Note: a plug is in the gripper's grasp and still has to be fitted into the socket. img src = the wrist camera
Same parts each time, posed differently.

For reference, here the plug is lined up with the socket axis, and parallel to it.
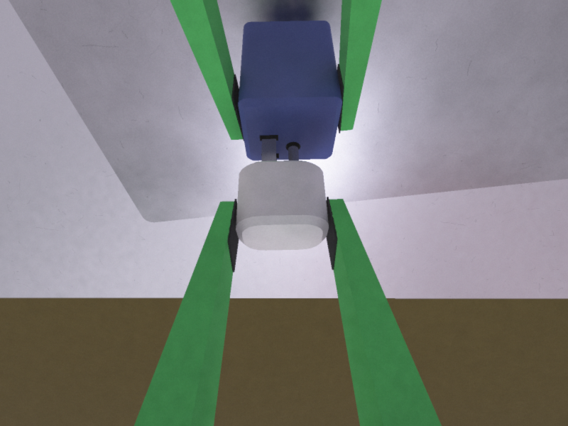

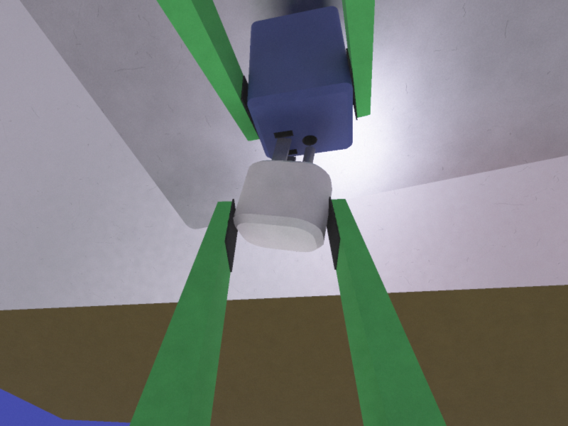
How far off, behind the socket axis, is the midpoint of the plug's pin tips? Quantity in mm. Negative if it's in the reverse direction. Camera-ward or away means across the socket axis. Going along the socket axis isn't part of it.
1.9
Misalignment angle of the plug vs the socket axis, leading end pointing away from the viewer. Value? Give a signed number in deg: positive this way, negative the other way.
-1
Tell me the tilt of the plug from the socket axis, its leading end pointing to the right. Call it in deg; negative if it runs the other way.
13
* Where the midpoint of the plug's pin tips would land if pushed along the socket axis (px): (297, 145)
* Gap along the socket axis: 2.0 mm

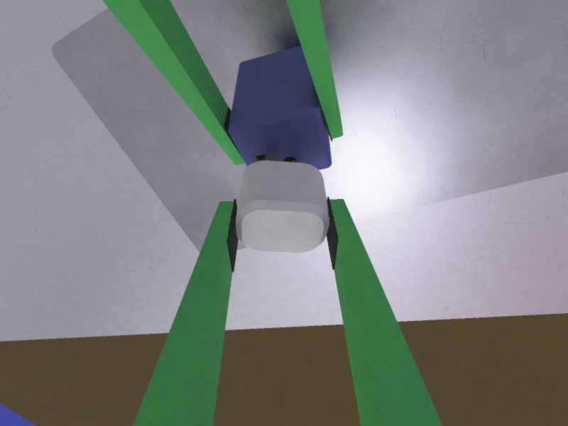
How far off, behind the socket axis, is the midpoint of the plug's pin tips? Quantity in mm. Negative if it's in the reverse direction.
-2.1
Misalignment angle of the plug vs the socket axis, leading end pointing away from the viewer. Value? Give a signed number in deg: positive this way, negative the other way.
10
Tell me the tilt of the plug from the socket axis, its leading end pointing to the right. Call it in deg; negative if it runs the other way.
-1
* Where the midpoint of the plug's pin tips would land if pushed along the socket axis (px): (281, 160)
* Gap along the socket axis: 1.5 mm

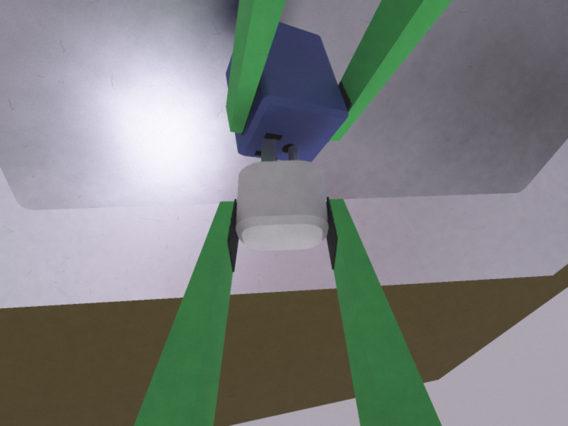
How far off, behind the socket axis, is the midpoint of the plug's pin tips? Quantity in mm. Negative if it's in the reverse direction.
-1.9
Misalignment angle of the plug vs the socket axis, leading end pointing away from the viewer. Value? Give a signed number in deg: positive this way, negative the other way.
5
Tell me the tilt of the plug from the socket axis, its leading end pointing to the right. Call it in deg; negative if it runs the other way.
9
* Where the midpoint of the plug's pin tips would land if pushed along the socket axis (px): (279, 144)
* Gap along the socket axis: 2.8 mm

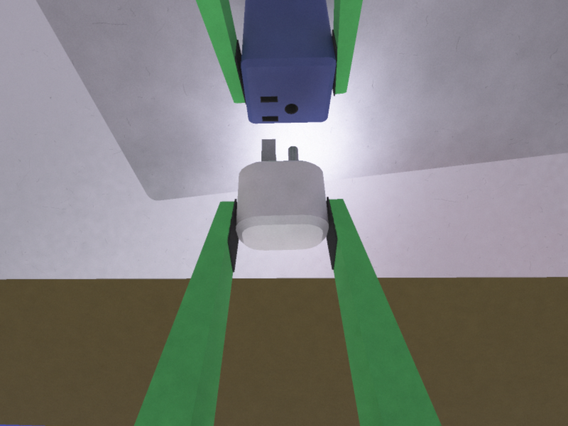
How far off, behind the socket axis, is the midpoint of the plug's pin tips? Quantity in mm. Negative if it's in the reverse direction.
0.0
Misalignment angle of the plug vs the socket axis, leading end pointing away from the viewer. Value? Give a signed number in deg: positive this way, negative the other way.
0
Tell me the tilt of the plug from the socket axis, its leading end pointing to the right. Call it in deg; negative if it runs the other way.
0
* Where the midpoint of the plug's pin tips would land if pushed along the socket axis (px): (279, 109)
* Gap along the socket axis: 25.9 mm

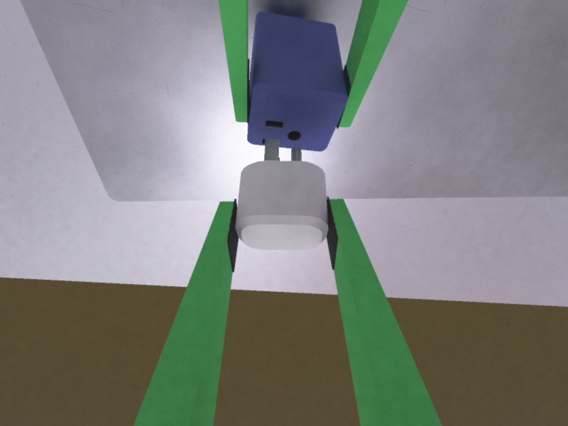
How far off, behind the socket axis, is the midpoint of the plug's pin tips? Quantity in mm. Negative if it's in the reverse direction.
-3.2
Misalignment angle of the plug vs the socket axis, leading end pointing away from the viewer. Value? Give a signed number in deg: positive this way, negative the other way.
0
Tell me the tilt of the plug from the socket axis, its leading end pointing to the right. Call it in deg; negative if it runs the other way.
2
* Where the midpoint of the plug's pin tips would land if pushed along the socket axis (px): (283, 129)
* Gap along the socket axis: 11.9 mm

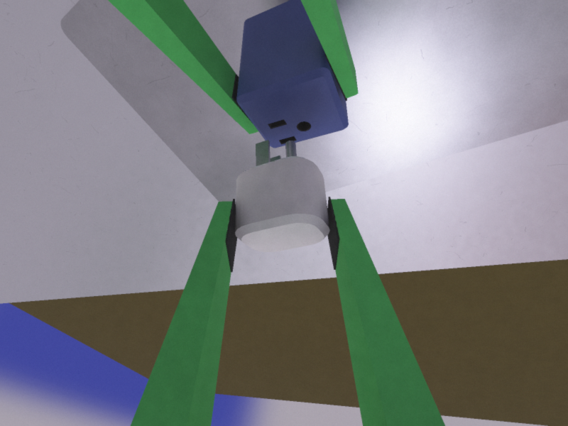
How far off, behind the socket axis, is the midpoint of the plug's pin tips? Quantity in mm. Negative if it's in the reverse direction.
-1.6
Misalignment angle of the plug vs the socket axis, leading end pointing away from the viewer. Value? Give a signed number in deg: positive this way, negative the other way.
0
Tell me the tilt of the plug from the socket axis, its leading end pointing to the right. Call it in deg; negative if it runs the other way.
-3
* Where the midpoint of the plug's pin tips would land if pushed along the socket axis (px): (279, 127)
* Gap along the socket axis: 11.5 mm

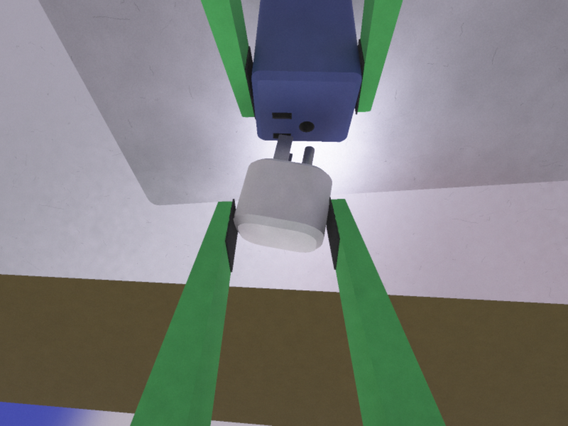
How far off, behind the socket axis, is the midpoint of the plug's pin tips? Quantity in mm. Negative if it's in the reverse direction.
7.4
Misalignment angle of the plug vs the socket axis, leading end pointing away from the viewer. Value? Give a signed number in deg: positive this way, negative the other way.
-3
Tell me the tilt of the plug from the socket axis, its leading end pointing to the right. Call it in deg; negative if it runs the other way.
10
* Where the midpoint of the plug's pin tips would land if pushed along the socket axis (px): (297, 137)
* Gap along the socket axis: 5.1 mm
